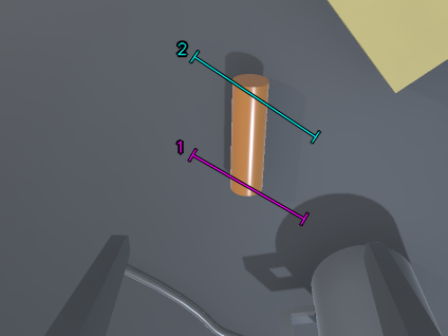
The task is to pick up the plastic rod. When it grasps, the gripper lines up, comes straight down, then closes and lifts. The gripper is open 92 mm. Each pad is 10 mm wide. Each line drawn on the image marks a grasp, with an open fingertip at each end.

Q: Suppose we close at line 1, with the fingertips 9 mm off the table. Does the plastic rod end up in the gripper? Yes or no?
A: No
